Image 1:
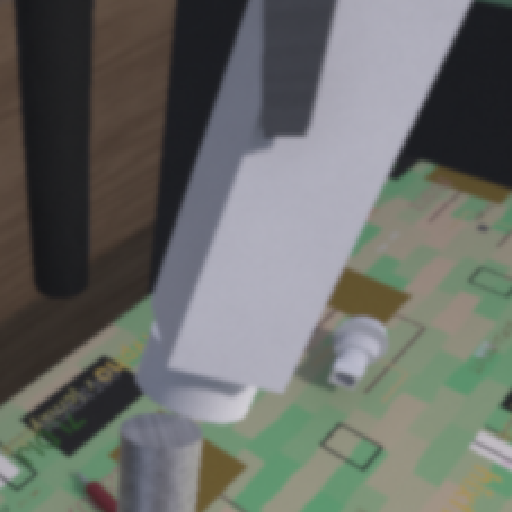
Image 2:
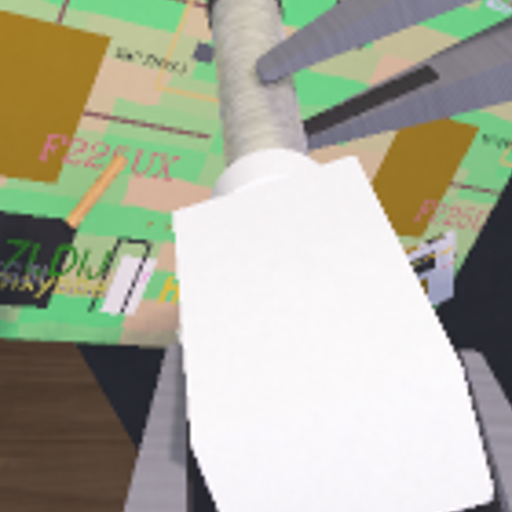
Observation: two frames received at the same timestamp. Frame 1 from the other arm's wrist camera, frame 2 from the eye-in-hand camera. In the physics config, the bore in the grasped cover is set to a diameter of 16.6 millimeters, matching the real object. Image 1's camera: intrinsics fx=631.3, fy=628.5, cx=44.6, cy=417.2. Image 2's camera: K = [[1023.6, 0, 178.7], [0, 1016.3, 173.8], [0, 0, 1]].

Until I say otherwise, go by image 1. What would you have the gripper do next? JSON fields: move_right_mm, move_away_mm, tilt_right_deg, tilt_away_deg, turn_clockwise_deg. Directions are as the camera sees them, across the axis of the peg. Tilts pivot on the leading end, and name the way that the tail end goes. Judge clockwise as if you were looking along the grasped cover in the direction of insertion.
{"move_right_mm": -4.9, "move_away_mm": -0.4, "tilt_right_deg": -15, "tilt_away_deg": 3, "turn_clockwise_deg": 0}
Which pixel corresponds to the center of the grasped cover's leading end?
(190, 392)
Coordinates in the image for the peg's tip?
(160, 429)
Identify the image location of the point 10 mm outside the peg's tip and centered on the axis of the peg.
(164, 381)
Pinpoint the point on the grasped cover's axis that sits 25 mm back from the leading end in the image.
(240, 265)
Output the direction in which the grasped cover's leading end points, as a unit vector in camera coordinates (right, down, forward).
[-0.22, 0.84, 0.50]
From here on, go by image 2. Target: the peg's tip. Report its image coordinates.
(272, 197)
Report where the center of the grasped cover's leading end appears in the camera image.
(272, 206)
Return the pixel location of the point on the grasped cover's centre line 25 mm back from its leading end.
(292, 280)
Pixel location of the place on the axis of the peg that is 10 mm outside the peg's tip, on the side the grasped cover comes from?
(277, 235)
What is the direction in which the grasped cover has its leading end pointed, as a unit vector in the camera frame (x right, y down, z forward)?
[-0.04, -0.41, 0.91]
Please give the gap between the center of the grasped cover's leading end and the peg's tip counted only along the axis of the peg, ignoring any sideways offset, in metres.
0.0080 m
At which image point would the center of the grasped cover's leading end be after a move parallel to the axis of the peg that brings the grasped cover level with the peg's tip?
(267, 176)
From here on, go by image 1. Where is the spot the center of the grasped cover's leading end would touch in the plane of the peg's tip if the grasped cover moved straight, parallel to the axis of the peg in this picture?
(186, 430)
